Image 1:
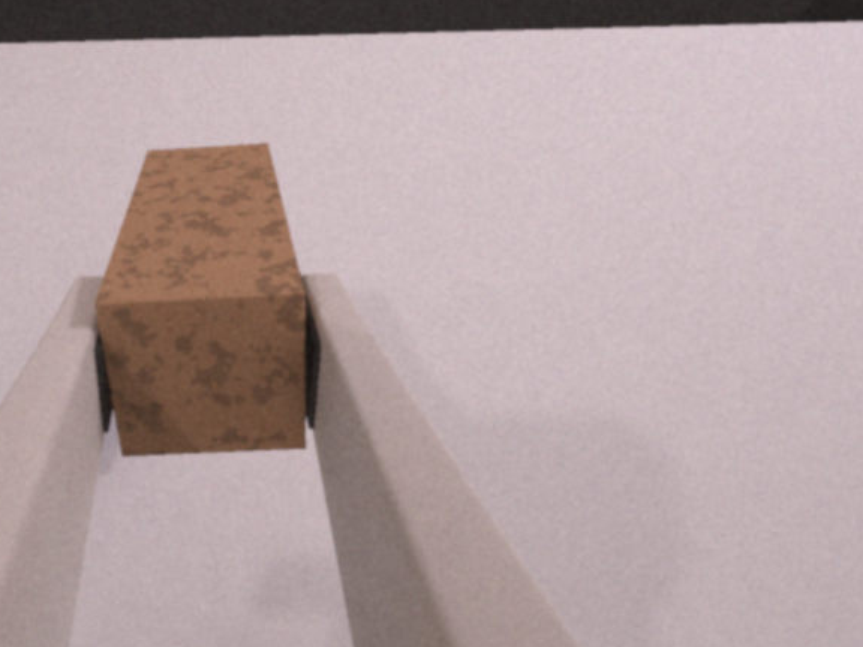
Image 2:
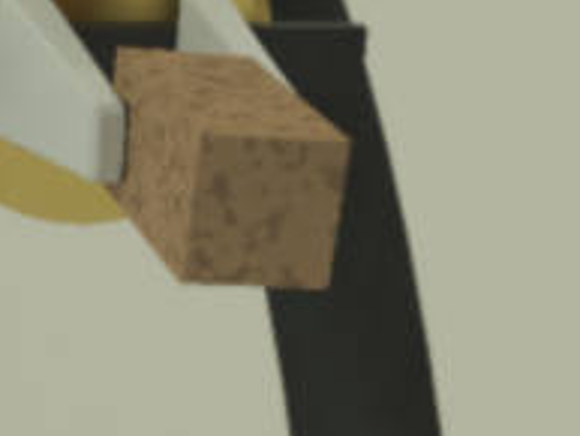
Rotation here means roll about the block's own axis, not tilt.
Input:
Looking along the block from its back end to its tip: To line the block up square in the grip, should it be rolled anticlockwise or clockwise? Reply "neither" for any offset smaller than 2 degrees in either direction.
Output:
Clockwise
